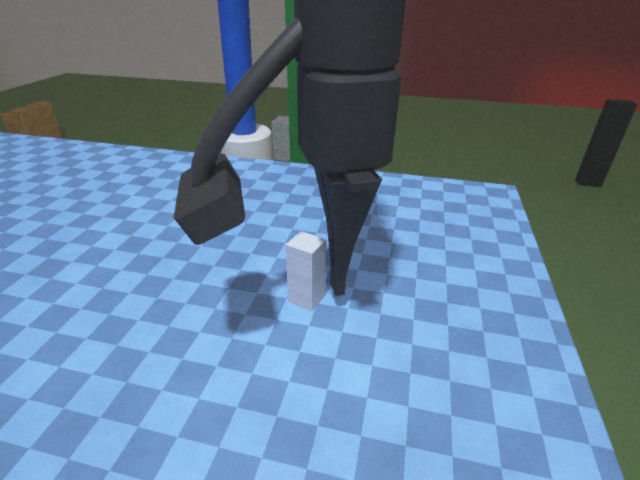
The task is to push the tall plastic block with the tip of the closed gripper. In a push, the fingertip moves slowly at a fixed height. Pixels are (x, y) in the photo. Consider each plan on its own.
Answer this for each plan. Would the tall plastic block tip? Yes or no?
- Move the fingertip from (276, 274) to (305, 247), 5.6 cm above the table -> Yes
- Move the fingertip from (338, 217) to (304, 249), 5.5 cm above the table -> Yes
